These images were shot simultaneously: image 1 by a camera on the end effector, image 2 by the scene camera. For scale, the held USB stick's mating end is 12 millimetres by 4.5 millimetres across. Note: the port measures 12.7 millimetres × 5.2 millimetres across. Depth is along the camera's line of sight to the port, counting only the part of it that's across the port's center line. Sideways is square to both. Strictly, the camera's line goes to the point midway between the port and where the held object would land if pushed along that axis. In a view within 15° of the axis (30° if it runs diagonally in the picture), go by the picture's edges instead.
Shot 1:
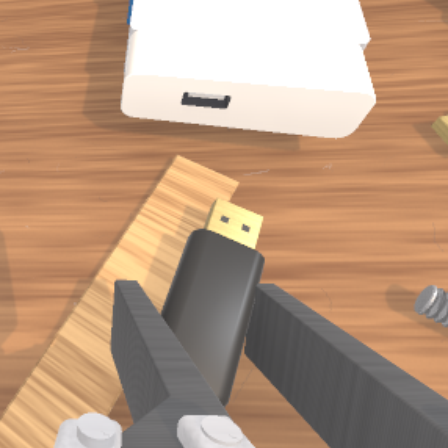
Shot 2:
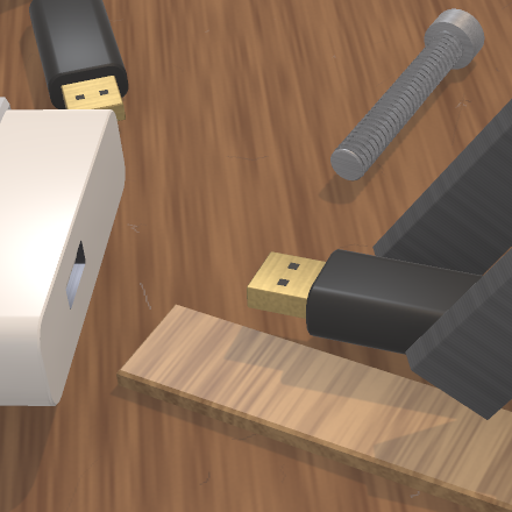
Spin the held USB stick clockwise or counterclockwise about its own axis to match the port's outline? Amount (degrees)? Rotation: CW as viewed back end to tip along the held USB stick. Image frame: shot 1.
7° counterclockwise
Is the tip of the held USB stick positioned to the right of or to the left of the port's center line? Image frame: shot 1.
right
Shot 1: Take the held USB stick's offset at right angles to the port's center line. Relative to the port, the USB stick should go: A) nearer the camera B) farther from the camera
A
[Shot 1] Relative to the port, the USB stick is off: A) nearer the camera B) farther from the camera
B
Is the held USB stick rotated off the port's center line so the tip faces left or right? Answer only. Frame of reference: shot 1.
right
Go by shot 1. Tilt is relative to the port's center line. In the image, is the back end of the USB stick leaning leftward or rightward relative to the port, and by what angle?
Leftward, 14°
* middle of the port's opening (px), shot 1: [205, 100]
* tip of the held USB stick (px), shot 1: [236, 210]
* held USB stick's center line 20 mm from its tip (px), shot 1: [216, 274]
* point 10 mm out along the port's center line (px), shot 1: [205, 126]
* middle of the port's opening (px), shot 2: [75, 274]
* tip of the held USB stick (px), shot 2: [258, 278]
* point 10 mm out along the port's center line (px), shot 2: [133, 274]
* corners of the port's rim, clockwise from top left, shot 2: [81, 238], [85, 261], [70, 311], [65, 288]
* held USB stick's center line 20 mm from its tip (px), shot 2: [364, 299]
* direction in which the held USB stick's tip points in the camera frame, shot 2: [-0.95, -0.16, 0.25]
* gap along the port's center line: 29.6 mm
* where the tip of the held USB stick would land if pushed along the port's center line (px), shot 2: [96, 278]
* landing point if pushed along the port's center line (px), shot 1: [233, 127]
